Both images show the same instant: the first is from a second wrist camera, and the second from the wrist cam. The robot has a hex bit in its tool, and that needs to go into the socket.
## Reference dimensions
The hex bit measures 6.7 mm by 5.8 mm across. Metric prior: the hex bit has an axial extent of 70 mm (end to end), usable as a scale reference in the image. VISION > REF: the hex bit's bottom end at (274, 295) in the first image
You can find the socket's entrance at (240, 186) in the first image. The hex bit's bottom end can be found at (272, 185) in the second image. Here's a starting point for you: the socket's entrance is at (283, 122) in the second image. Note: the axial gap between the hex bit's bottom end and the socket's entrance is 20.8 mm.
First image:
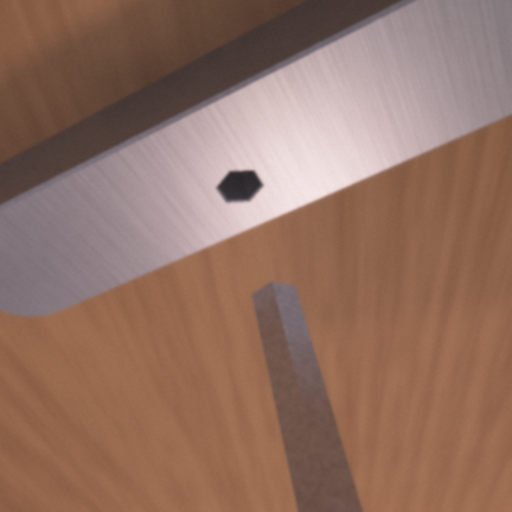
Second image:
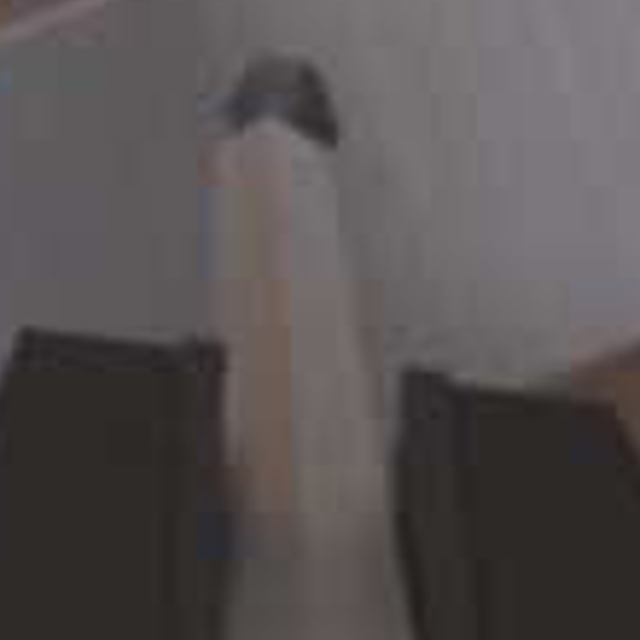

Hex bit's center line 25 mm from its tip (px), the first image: (324, 494)
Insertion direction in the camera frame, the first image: [-0.10, -0.65, 0.75]
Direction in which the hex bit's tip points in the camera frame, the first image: [-0.07, -0.59, 0.80]
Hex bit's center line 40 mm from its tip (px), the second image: (312, 614)
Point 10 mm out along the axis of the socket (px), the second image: (286, 160)
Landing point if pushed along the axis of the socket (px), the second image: (266, 103)
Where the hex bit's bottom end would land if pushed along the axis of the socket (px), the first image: (246, 190)
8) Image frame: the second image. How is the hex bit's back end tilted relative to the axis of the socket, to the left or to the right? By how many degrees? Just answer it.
Right, 1 degree
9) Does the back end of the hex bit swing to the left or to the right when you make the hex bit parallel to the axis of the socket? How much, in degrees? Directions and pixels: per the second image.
Left, 1 degree
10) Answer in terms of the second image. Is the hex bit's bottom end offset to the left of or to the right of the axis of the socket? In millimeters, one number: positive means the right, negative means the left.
-1.0
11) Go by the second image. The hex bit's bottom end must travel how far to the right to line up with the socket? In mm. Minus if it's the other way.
1.0
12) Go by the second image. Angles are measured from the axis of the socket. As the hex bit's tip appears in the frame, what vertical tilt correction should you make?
Tip tilted down
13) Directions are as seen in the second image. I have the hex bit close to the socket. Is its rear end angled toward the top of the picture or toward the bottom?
Bottom
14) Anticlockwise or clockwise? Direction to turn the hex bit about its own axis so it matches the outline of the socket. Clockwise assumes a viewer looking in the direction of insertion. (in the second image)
Anticlockwise
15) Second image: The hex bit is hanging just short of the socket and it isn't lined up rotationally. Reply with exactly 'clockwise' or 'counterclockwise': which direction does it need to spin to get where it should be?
counterclockwise
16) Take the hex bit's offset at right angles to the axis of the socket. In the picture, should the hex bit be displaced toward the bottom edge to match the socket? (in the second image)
Yes
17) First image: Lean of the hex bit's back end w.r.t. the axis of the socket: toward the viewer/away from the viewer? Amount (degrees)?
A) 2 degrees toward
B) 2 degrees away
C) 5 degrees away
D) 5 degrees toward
D
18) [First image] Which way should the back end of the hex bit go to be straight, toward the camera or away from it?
Away from the camera, by 5°.
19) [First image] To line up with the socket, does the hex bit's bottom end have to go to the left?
Yes
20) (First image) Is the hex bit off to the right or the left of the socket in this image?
The right
